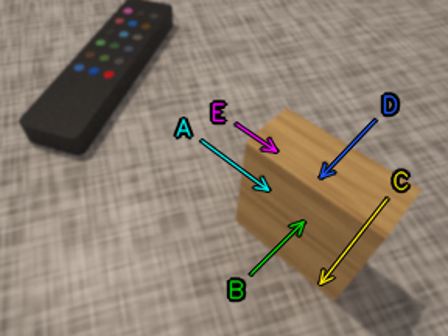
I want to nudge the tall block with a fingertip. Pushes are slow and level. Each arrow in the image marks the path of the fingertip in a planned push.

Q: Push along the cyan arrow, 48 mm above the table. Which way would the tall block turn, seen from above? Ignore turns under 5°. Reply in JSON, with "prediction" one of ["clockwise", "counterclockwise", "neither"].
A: {"prediction": "counterclockwise"}
